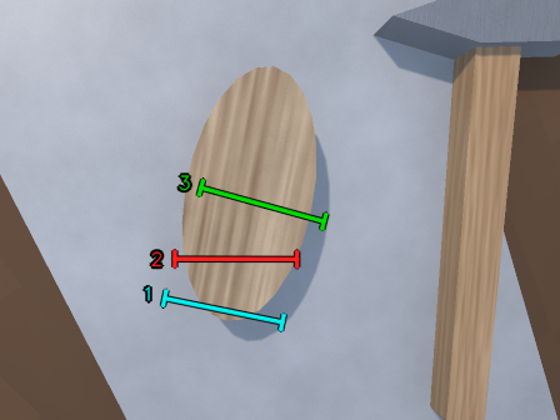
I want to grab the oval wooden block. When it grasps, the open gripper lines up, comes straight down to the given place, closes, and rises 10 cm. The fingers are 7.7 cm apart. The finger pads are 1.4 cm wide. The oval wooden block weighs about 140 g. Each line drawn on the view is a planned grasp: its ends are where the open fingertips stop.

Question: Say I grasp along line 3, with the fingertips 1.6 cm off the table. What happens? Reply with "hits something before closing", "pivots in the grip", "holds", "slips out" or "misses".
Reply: hits something before closing
